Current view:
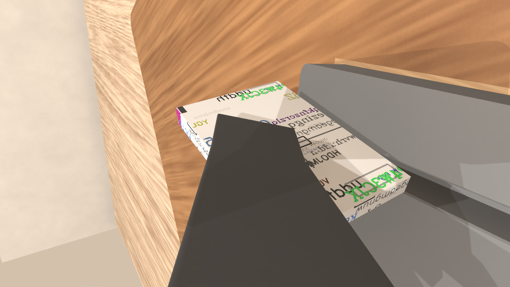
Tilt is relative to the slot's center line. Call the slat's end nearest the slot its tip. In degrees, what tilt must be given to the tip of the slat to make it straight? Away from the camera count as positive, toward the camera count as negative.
+7°
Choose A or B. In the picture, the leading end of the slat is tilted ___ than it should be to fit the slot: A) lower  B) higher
B
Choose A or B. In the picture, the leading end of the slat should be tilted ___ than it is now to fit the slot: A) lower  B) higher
A
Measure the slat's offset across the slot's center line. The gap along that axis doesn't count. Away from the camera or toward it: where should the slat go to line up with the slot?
Toward it
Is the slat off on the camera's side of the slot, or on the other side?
the other side
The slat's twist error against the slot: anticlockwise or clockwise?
The twist error is clockwise.
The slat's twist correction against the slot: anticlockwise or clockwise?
The twist correction is anticlockwise.
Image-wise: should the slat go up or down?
Down
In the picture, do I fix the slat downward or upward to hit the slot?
Fix it downward in the picture.
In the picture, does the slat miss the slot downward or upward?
It misses upward in the picture.
